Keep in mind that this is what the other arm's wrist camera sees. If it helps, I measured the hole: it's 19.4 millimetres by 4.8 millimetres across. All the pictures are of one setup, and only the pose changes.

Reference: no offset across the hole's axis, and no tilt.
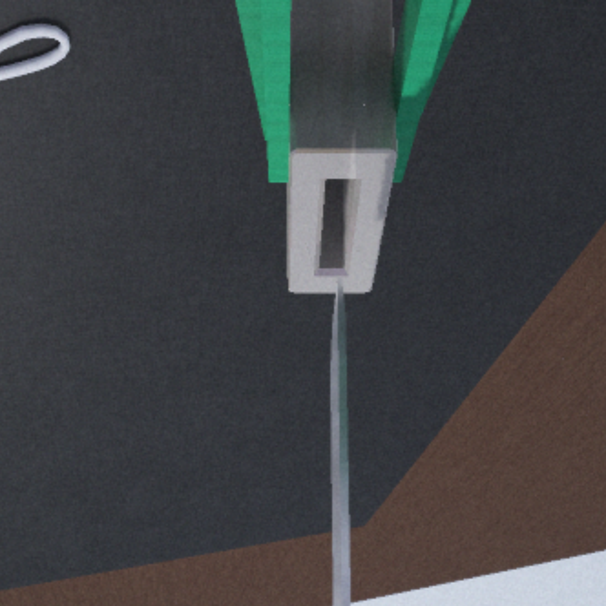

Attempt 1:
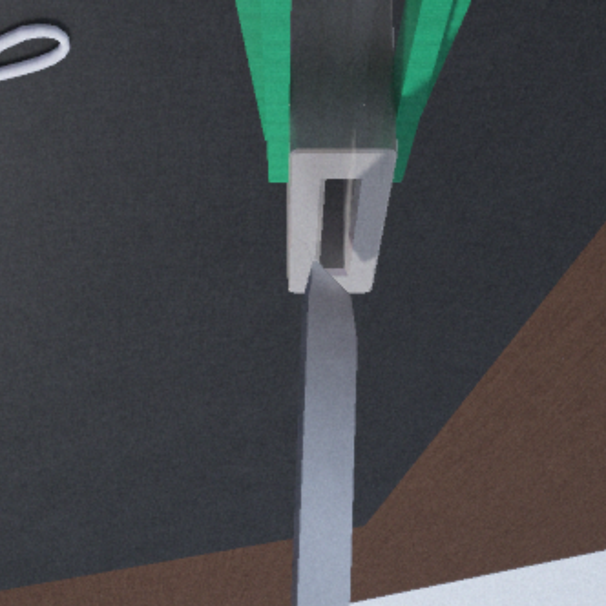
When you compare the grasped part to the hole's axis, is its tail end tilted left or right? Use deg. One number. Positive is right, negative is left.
-2
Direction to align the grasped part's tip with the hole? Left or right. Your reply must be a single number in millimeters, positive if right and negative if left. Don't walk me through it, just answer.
+0.7

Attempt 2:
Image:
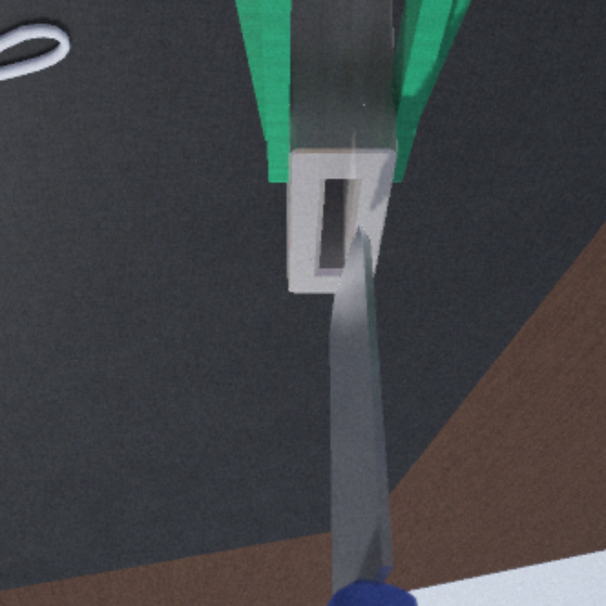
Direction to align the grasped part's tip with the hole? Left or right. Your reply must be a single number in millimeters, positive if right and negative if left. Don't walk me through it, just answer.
-1.9

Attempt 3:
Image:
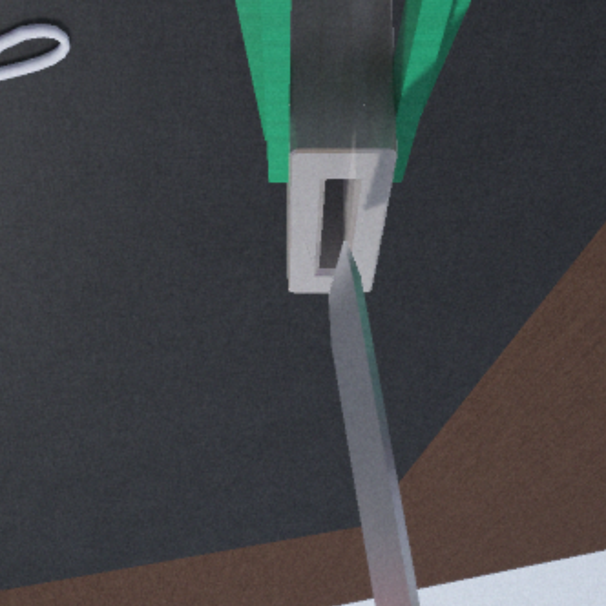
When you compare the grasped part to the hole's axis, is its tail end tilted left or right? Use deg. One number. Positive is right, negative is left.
+8
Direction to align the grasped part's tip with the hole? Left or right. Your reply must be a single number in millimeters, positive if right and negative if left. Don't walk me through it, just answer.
-0.2

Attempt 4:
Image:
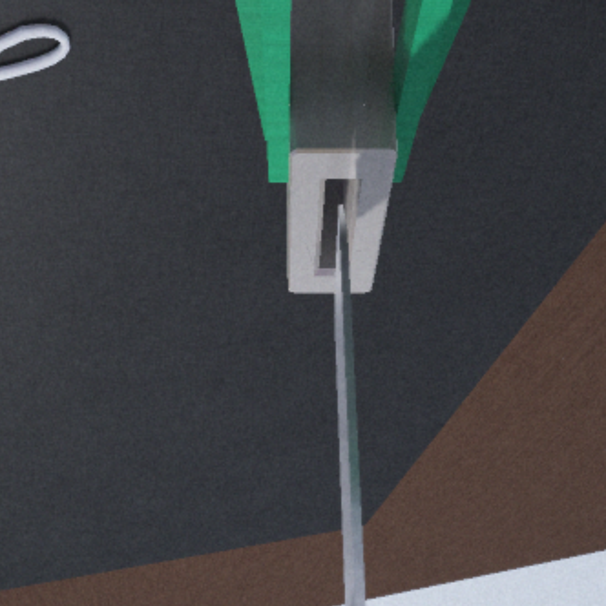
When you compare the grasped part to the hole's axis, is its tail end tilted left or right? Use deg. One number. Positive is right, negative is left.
+1
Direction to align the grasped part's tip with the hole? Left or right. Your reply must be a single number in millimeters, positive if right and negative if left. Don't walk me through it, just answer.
-0.5

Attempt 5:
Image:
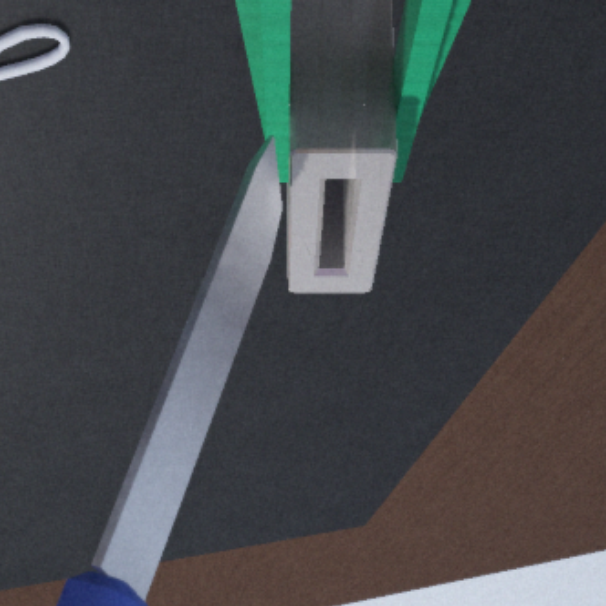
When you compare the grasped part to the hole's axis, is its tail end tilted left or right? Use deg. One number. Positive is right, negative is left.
-17
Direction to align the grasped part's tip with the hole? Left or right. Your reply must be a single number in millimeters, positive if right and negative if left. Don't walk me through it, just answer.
+9.5

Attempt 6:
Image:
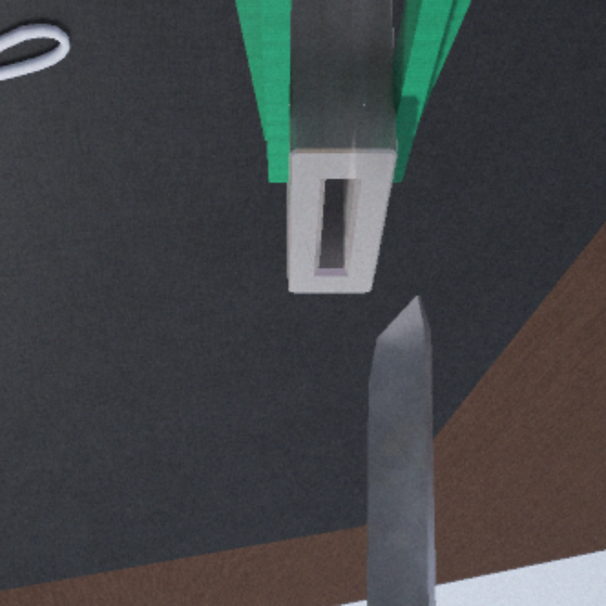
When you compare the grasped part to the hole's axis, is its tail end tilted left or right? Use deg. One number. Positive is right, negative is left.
-1
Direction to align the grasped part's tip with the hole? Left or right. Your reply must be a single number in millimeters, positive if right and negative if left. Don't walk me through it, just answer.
-10.1

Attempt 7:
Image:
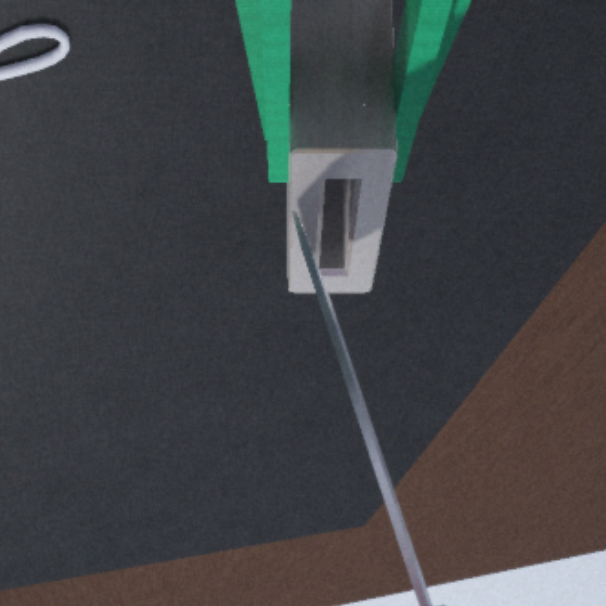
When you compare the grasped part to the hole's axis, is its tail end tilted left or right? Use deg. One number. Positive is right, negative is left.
+16
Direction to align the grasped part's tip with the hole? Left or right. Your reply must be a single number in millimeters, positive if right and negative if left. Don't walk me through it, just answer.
+5.6
